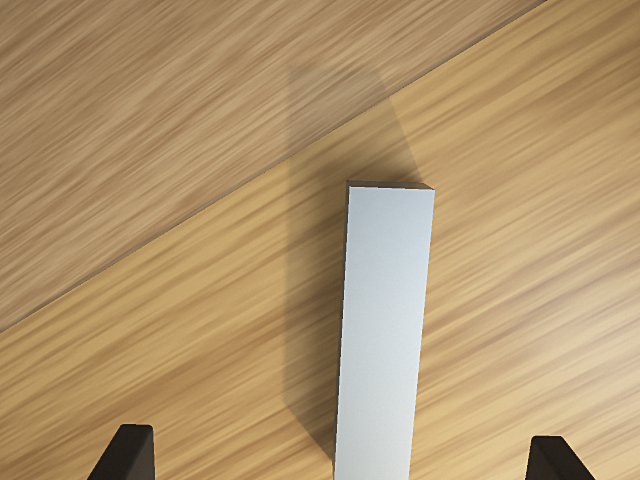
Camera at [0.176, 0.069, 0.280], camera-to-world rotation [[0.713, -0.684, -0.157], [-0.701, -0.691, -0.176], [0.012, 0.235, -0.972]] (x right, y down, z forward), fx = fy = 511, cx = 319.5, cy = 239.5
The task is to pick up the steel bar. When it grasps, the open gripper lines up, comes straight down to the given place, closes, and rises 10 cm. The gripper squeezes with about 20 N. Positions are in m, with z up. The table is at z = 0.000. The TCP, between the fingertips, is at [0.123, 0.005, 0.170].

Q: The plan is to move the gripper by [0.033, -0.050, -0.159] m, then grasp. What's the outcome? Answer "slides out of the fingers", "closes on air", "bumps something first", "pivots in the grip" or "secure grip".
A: bumps something first

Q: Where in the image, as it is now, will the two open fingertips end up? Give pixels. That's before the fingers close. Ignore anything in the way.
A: [349, 288] and [513, 293]

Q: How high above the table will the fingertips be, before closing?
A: 0.011 m
